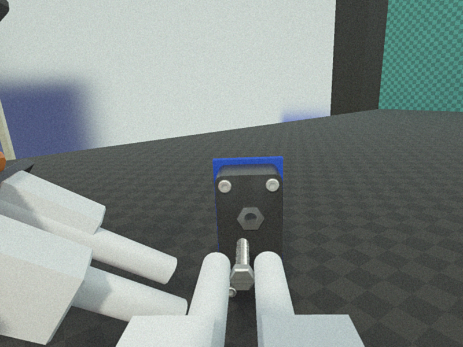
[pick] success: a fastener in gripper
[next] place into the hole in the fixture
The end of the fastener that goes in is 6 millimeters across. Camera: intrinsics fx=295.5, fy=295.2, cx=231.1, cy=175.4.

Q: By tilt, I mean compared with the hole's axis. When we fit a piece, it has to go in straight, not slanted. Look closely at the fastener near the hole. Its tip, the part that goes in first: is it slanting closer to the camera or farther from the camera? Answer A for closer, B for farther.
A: B

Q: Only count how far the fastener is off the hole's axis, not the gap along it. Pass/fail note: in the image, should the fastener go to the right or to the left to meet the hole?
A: To the right

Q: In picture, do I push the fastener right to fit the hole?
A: Yes

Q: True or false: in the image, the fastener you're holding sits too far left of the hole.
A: True

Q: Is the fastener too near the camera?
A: No

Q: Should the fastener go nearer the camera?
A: Yes

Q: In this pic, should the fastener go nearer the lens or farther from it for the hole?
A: Nearer
